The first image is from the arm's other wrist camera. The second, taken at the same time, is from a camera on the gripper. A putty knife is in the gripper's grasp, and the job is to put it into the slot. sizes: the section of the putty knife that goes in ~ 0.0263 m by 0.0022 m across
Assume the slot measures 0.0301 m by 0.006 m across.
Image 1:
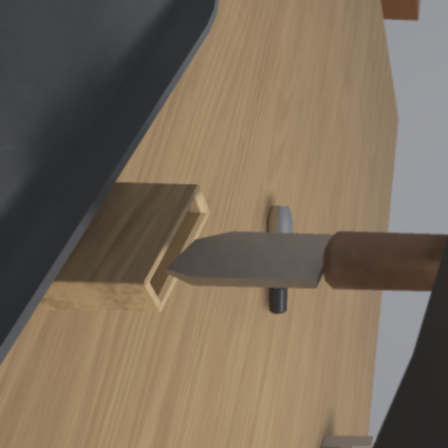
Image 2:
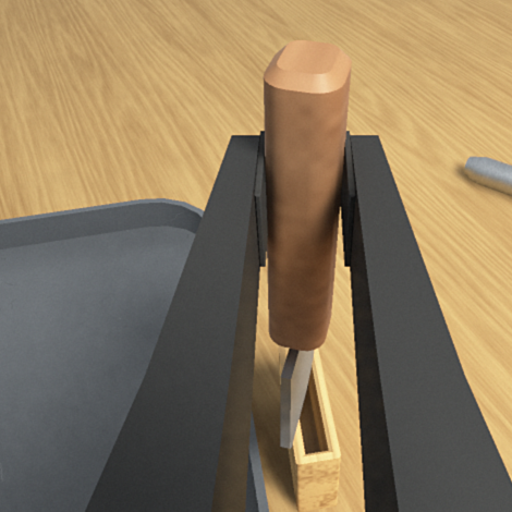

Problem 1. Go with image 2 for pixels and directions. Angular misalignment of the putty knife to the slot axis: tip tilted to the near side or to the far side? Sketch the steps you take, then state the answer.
Tip at (297, 415)
50 mm back along its center line: (301, 282)
If it were straight, that would be at (295, 287)
The difference has a component of 5.5 px to the far side
At about 3.8 px/mm, that's 5.5 / 3.8 = 1.4 mm
Its back end leans asin(1.4 / 50) = 2° that way, so its tip points to the near side
Answer: Near side
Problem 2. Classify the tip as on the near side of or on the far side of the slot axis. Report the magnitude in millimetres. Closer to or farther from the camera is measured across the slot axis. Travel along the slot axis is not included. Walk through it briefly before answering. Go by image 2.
Image 2: tip at (297, 415), slot at (307, 396)
Image 1: tip at (181, 255), slot at (180, 244)
Let g be the gap along the axis, d the offset away from image 2's camera, and s the offset to the right in image 2
s ≈ -2.5 mm
In image 2 it looks -4.5 mm out along the axis: 0.51 g + 0.86 d + 0.01 s = -4.5
In image 1 it looks 0.3 mm out along the axis: 0.9 g + 0.34 d + 0.27 s = 0.3
Solving: g = 3.9 mm, d = -7.5 mm
Answer: 7.5 mm to the near side
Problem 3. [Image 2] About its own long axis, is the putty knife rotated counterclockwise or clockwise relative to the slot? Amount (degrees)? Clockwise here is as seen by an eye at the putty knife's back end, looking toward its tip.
22° clockwise
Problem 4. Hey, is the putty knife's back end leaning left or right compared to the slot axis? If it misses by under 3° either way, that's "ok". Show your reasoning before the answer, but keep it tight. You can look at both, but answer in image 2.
Tip at (297, 415)
50 mm back along its center line: (301, 282)
If it were straight, that would be at (295, 287)
The difference has a component of 6.7 px right
At about 4.93 px/mm, that's 6.7 / 4.93 = 1.4 mm
Its back end leans asin(1.4 / 50) = 2° that way, so its tip points left
Answer: ok
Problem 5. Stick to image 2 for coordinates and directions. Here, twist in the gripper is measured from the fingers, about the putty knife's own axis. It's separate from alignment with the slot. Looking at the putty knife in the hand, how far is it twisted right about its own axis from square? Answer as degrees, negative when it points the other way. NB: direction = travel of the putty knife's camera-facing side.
-13
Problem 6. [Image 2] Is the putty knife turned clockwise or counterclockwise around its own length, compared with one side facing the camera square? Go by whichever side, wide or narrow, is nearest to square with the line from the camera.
Clockwise
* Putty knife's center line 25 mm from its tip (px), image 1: (285, 258)
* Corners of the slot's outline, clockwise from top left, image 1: (197, 196), (204, 212), (161, 297), (152, 281)
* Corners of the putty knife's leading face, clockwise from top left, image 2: (303, 386), (307, 387), (292, 446), (287, 445)
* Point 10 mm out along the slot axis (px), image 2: (307, 375)
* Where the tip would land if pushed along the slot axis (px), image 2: (297, 423)
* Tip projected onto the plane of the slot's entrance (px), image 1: (165, 254)
